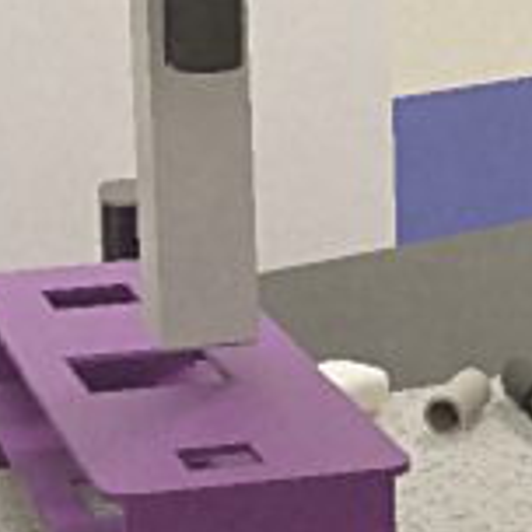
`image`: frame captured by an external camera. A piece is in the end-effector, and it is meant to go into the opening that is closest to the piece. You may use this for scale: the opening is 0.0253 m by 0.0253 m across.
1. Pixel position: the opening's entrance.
(148, 368)
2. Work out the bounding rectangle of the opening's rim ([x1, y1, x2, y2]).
[67, 345, 232, 392]
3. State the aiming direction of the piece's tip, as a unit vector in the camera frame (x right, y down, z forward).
[0.03, 0.98, 0.18]
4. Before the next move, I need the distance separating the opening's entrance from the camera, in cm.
55.0 cm
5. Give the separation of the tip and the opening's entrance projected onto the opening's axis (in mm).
5.0 mm
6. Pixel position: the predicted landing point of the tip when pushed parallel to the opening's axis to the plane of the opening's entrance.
(201, 363)
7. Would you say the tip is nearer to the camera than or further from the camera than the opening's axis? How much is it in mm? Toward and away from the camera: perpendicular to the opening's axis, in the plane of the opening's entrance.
Can't tell exactly from this view: somewhere between 2.0 mm nearer and 9.0 mm further. I'd look again from closer, or from another side.
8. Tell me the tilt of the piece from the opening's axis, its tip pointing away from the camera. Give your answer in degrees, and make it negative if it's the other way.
2
